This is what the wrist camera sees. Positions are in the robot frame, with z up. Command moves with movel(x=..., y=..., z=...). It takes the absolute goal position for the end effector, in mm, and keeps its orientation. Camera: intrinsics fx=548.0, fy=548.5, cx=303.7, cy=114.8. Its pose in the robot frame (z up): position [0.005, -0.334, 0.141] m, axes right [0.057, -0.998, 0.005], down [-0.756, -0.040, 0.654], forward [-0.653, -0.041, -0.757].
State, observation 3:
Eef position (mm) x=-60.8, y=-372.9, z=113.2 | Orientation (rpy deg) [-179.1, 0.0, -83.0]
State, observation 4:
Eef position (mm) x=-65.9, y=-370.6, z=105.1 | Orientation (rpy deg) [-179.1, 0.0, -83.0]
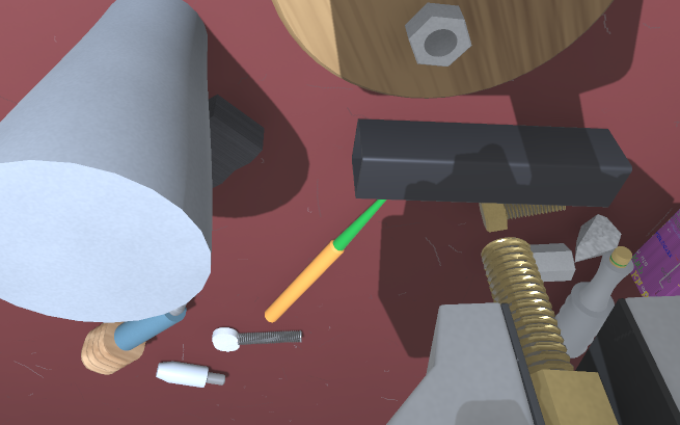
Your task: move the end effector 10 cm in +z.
movel(x=-65.9, y=-370.6, z=205.1)
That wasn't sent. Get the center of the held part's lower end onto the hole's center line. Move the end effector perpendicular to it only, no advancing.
movel(x=-67.5, y=-372.8, z=105.1)
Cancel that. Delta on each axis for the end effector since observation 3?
x=-5.1, y=2.3, z=-8.1
